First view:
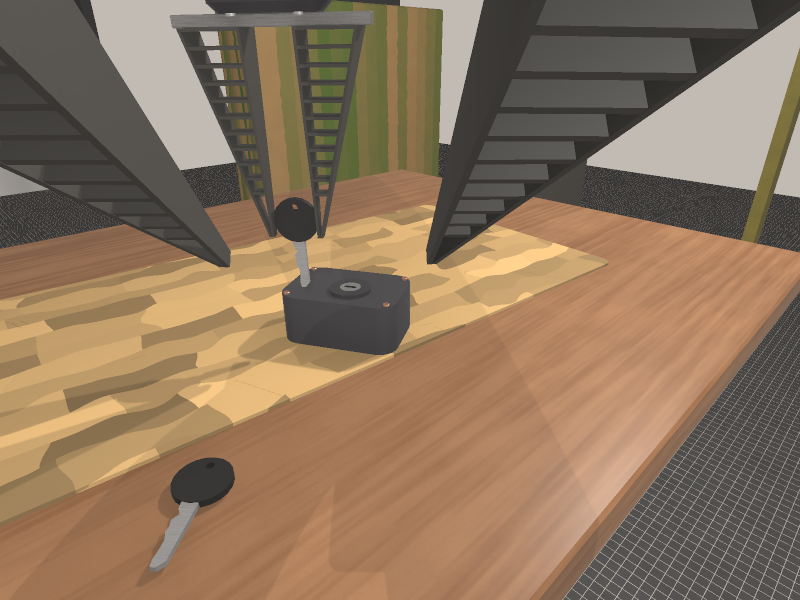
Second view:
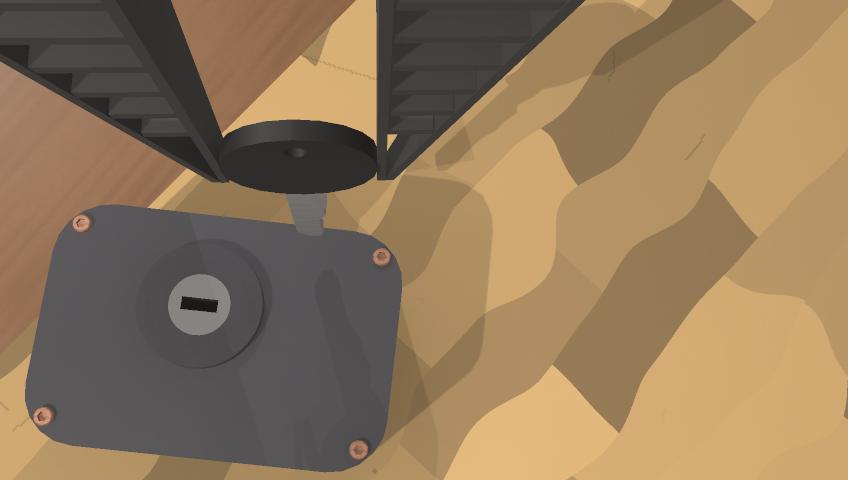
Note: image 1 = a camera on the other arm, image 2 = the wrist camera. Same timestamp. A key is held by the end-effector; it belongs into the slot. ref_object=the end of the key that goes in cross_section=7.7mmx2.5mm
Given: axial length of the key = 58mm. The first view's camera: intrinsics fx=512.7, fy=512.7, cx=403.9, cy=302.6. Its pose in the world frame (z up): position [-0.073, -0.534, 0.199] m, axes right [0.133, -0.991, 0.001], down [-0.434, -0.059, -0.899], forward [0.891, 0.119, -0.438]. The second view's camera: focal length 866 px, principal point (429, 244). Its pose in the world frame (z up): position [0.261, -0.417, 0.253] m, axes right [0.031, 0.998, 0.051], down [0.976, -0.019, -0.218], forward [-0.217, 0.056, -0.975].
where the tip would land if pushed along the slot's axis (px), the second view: (318, 235)
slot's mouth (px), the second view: (199, 304)
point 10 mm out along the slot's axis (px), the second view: (189, 297)
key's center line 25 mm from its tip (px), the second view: (307, 194)

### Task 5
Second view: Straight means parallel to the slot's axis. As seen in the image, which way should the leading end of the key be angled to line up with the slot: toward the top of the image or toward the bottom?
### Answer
top
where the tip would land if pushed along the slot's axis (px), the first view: (305, 294)

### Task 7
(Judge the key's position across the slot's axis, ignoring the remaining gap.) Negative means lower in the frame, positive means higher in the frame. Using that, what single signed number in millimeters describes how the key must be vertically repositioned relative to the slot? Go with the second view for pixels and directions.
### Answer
-15.9 mm
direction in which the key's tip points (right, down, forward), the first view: [0.02, 0.88, 0.47]
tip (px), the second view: (316, 230)
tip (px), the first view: (304, 286)
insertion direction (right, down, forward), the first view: [0.00, 0.90, 0.44]

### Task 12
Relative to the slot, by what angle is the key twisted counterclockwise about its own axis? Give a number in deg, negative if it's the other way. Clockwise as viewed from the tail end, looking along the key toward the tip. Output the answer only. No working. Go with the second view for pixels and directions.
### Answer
8

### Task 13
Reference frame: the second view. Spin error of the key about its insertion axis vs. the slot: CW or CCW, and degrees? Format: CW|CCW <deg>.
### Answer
CCW 8
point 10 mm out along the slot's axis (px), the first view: (349, 272)
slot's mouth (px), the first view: (350, 286)
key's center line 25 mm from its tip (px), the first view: (300, 249)

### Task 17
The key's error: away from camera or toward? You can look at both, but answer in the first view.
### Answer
Toward the camera.

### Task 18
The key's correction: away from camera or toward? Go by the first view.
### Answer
Away from the camera.
